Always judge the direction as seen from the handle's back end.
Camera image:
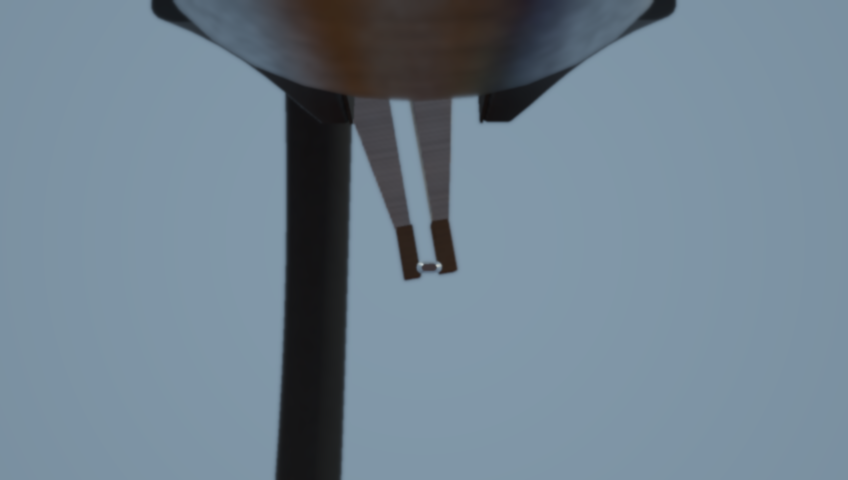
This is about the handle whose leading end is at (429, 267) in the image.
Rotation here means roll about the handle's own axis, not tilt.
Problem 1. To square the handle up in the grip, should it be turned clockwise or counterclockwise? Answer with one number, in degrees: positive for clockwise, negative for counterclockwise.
8.0
